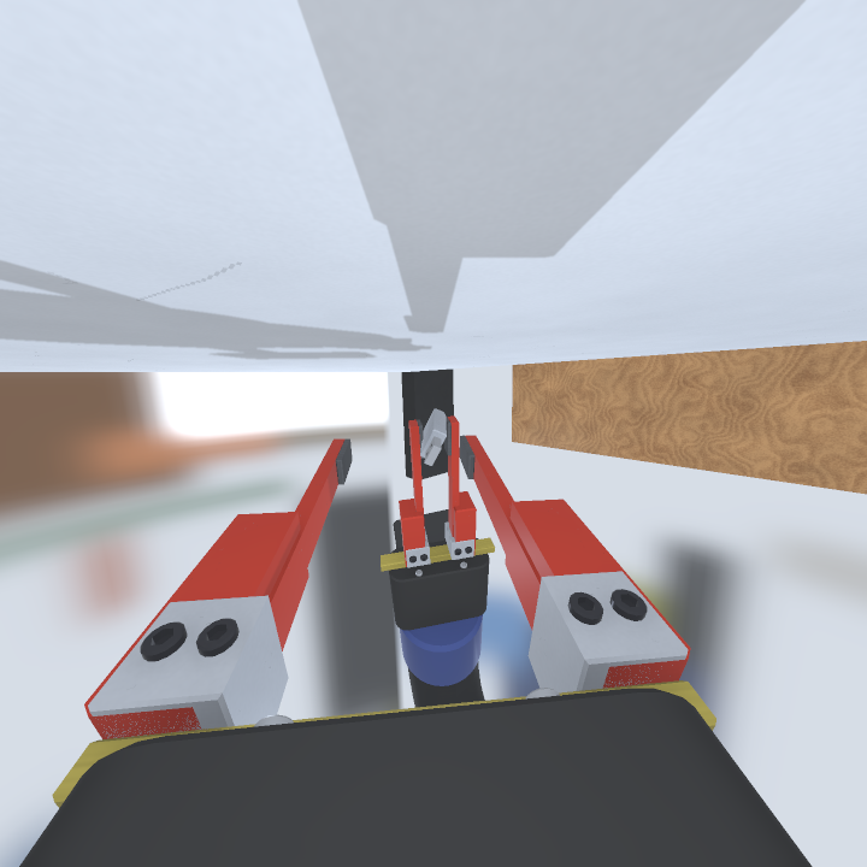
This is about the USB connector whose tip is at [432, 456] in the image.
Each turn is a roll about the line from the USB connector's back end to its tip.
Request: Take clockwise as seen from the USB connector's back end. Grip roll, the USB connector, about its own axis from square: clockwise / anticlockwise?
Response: anticlockwise
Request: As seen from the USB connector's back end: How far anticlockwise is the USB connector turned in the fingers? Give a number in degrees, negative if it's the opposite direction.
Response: +27
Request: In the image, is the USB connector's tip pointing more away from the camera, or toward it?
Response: toward
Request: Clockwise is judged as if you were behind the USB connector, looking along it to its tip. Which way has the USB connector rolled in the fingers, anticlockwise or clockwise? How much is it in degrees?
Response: 27° anticlockwise
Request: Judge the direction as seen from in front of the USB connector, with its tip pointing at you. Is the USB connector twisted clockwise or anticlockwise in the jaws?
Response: clockwise
